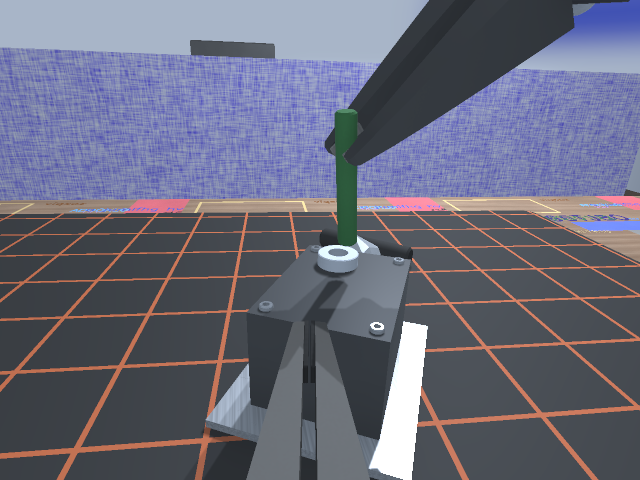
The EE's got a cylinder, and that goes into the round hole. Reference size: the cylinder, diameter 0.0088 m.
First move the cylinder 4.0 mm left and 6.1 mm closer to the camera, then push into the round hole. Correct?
Not yet. That move goes the wrong way. Swing the cylinder's back end 4 degrees right and 9 degrees farther from the camera, pivoting on its bottom. Move the cylinder 4.0 mm left and 6.1 mm farther from the camera. Then guide it straight in.

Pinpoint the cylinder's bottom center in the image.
(347, 242)

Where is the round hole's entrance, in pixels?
(338, 252)

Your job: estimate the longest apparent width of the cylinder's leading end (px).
15

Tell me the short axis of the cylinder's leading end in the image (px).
8

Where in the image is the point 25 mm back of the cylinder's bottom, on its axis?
(346, 191)

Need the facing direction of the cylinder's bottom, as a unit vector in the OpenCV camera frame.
[0.05, 0.86, 0.50]

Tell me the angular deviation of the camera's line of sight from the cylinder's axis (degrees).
59

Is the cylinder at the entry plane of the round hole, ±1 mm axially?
No

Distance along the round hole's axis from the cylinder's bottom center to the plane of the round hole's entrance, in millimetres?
7.7 mm

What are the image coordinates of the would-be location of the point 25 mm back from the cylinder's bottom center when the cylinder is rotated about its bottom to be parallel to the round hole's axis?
(350, 188)

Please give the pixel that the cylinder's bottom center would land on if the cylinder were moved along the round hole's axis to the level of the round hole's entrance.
(346, 258)
